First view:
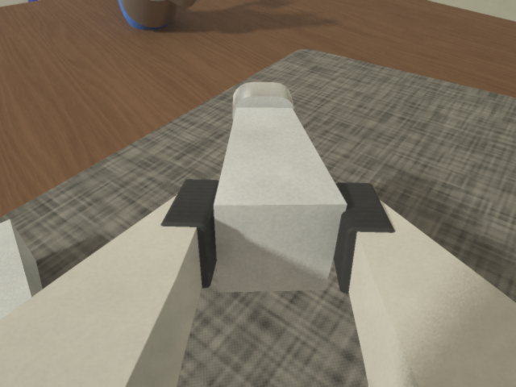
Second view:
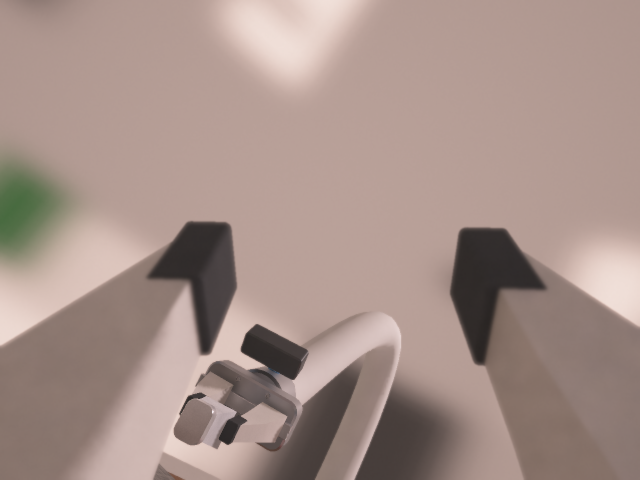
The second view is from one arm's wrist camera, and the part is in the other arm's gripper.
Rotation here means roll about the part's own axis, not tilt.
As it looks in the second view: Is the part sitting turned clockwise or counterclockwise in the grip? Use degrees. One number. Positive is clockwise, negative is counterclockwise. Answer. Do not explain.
-3
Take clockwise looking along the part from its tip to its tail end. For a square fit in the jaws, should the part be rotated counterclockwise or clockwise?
Clockwise
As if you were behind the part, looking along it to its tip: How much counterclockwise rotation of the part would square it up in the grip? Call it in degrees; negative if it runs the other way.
3
